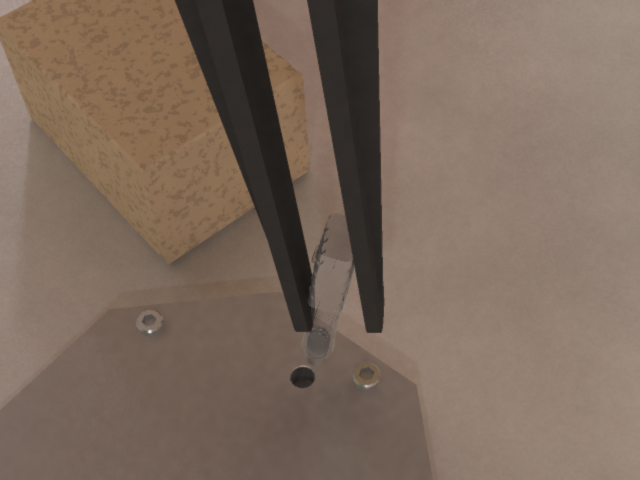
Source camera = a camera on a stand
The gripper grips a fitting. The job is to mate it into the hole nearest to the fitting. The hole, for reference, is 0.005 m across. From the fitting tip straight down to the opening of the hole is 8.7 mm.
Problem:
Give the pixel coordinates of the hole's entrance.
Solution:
x=302, y=376
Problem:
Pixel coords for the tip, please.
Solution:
x=315, y=357
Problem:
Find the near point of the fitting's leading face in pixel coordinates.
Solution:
x=316, y=366
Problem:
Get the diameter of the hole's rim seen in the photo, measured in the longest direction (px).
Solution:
24 px
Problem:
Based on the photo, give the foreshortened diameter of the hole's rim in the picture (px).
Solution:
21 px
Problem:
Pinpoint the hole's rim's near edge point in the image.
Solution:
x=303, y=387
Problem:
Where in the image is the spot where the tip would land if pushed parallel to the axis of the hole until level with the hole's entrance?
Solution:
x=317, y=378
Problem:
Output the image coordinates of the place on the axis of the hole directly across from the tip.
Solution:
x=300, y=355
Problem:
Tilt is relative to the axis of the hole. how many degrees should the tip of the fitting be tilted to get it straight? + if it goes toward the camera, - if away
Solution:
+4°
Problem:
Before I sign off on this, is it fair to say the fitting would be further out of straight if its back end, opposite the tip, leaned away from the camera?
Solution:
No
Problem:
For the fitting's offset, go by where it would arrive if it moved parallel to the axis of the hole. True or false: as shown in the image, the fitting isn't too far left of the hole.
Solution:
True
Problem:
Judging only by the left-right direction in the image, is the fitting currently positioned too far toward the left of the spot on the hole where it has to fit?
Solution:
No
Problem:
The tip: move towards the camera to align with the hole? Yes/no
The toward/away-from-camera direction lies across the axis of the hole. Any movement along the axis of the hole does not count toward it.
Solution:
no
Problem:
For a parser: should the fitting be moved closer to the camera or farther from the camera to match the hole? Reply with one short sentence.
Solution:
It should be moved farther from the camera.
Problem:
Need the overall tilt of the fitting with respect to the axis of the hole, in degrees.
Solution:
9°
